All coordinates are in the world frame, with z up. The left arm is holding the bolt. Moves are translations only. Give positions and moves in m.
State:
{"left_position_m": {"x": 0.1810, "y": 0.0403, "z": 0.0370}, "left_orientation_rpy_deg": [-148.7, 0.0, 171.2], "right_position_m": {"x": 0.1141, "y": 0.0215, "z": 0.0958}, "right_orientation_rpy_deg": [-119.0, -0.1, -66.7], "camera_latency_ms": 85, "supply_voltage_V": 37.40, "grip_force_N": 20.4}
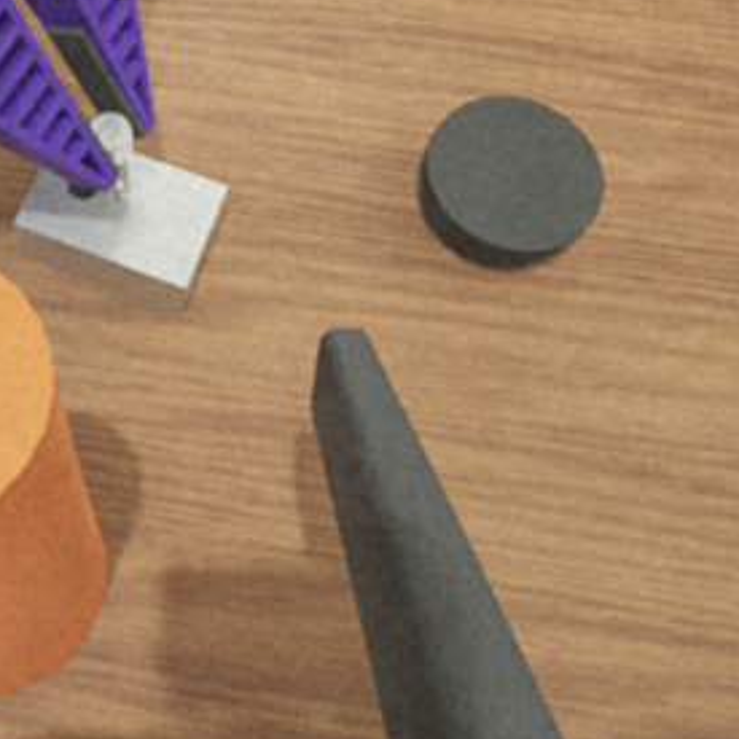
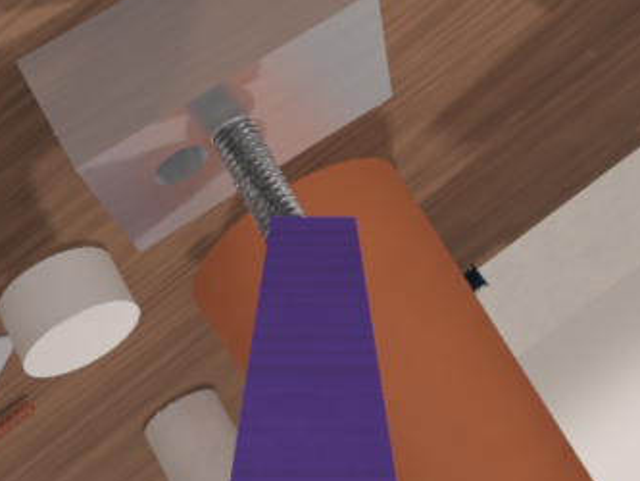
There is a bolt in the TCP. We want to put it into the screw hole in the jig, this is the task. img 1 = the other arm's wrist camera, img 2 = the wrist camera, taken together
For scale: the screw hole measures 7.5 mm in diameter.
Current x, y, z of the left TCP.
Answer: {"x": 0.1810, "y": 0.0403, "z": 0.0370}

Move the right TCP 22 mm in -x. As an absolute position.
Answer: {"x": 0.0921, "y": 0.0215, "z": 0.0958}

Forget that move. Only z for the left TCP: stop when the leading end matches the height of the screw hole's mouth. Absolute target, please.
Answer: {"x": 0.1810, "y": 0.0403, "z": 0.0366}
